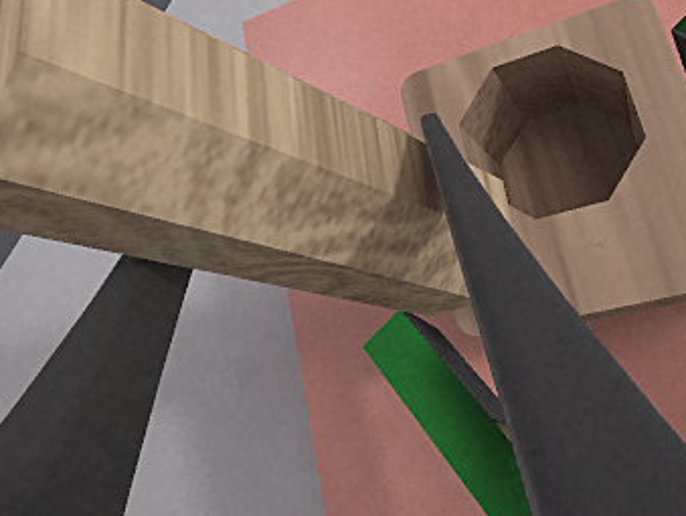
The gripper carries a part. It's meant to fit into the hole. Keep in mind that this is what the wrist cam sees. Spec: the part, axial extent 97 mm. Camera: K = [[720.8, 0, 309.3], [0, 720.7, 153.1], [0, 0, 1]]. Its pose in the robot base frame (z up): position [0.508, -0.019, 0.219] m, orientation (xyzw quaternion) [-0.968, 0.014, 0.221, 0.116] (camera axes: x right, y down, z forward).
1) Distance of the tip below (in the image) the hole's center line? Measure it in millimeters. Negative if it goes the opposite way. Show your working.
Tip at (442, 234), hole at (546, 130)
Gap along the axis ≈ 7.5 mm
Pushed straight in, it lands at (452, 239)
Its miss has a component of 100.1 px toward the bottom of the picture
Scale that way ≈ 4.73 px/mm
Offset = 100.1 / 4.73 = 21.2 mm
=> 21.2

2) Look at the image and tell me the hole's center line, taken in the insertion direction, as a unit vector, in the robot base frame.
[0.00, 0.00, -1.00]

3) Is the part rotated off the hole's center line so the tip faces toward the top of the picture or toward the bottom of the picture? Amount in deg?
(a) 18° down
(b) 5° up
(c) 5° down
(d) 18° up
c

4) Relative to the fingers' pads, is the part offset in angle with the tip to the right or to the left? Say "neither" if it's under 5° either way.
Right
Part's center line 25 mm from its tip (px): (364, 207)
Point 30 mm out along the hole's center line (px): (521, 86)
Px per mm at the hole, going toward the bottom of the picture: 4.7
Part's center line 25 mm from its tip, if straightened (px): (403, 217)
